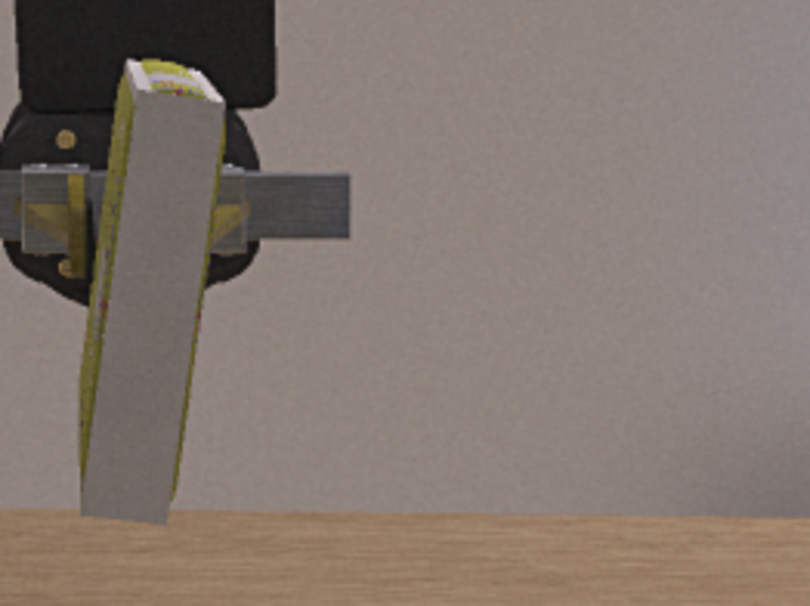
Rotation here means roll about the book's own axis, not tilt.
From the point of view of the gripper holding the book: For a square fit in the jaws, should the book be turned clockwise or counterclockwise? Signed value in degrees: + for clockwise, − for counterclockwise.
8

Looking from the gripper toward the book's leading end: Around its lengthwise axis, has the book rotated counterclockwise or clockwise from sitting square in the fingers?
Counterclockwise

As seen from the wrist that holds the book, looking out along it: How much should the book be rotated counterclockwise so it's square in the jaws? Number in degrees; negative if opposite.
-8
